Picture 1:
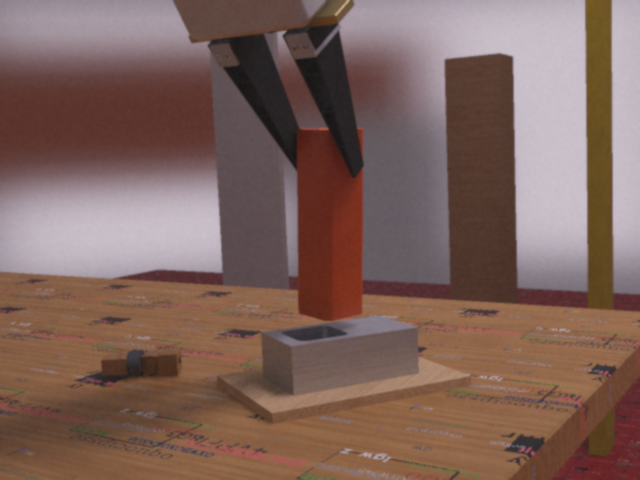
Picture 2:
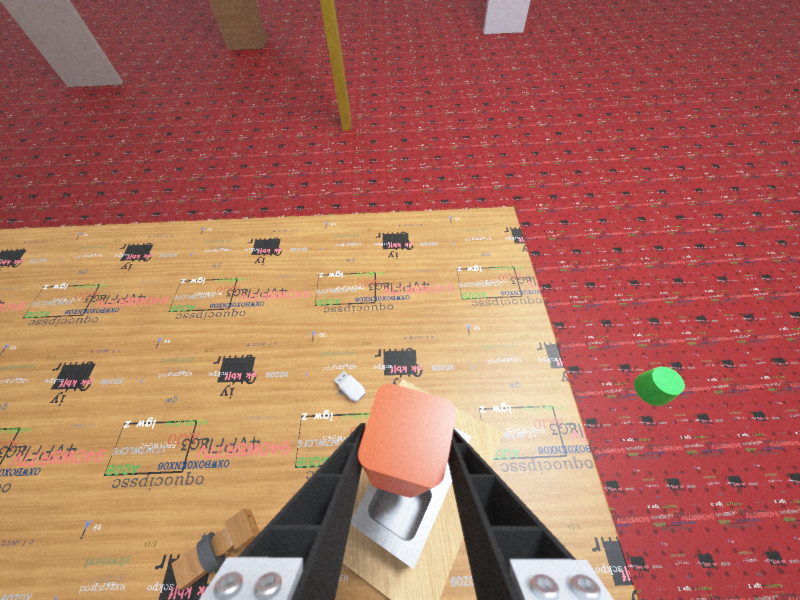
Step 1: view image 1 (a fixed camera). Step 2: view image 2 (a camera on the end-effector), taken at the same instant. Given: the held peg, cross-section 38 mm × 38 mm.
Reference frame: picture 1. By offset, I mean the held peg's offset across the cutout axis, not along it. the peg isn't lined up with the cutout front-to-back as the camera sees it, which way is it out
back, away from the camera

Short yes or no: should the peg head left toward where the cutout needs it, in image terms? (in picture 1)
Yes

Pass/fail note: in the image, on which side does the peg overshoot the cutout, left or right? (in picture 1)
Right

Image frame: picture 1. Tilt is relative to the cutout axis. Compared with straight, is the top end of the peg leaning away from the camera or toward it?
Toward

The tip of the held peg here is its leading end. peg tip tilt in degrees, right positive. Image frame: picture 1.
-2
